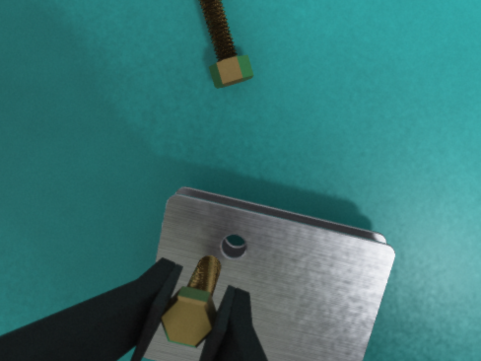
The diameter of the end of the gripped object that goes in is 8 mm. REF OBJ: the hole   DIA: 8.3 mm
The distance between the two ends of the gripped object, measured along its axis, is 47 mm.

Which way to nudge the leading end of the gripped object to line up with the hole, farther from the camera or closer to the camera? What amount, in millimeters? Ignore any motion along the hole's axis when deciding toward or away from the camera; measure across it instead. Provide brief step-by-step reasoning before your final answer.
Tip at [209, 266], hole at [233, 246]
Gap along the axis ≈ 7.3 mm
Pushed straight in, it lands at [212, 259]
Its miss has a component of 19.2 px farther from the camera
Scale that way ≈ 2.81 px/mm
Offset = 19.2 / 2.81 = 6.8 mm
Answer: 6.8 mm closer

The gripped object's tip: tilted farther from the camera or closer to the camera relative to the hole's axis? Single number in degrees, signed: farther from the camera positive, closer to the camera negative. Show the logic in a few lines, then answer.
Tip at [209, 266]
30 mm back along its center line: [196, 298]
If it were straight, that would be at [196, 299]
The difference has a component of 0.9 px closer to the camera
At about 3.39 px/mm, that's 0.9 / 3.39 = 0.3 mm
Its tail end leans asin(0.3 / 30) = 1° that way, so its tip points farther from the camera
Answer: 1

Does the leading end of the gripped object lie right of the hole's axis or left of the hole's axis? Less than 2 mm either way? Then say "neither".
Left

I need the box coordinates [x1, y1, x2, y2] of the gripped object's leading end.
[197, 255, 221, 277]

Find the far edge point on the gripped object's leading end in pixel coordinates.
[205, 276]

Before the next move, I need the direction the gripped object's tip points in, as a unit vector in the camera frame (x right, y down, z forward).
[0.01, -0.24, 0.97]

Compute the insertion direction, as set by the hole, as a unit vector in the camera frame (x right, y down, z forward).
[0.01, -0.25, 0.97]

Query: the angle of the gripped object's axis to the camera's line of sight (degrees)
19

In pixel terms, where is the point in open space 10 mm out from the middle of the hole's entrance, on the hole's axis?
[231, 255]
